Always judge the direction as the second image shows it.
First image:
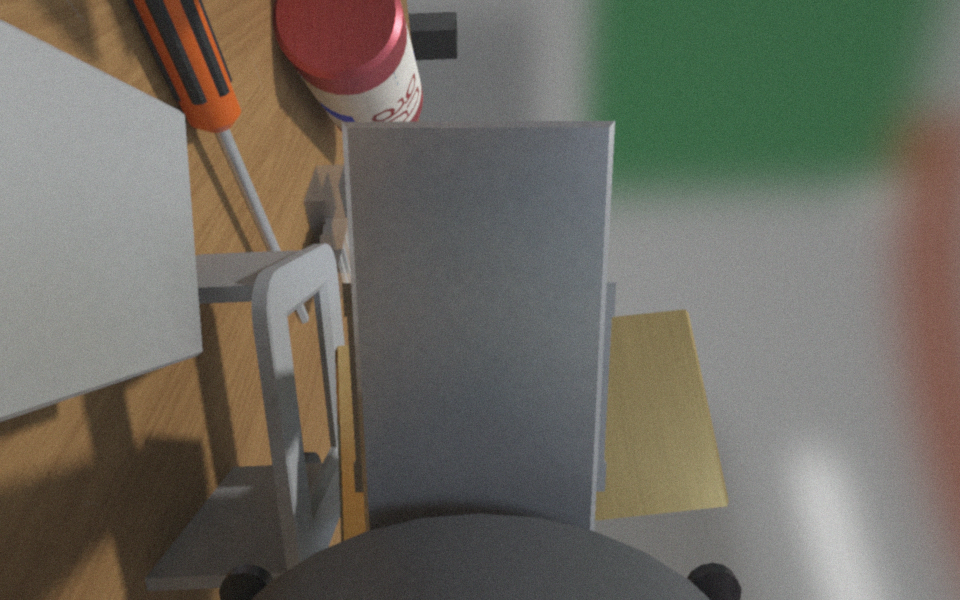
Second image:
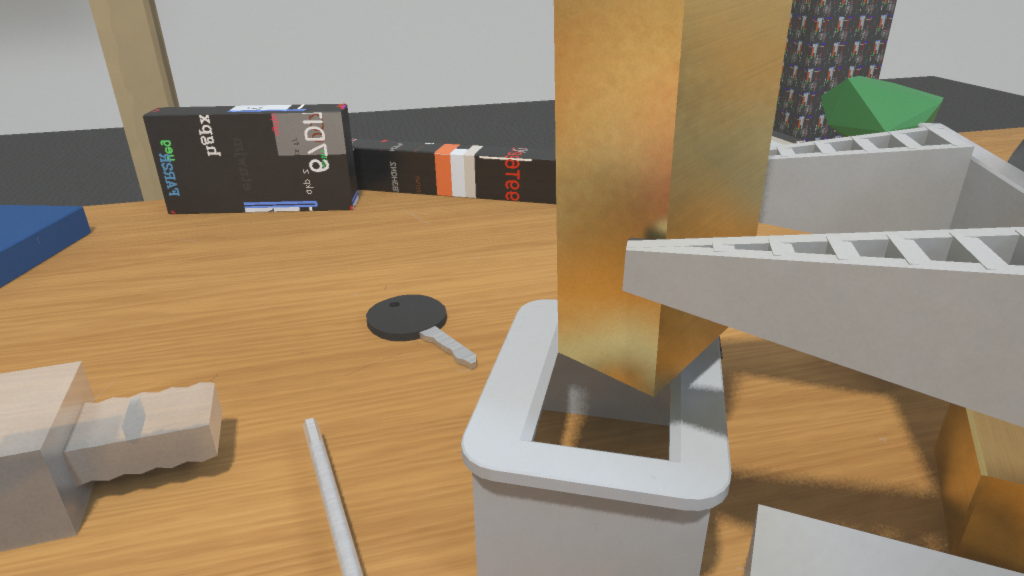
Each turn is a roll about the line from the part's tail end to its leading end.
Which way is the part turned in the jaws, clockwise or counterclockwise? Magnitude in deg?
30 degrees clockwise

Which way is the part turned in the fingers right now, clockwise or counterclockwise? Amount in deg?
30 degrees clockwise
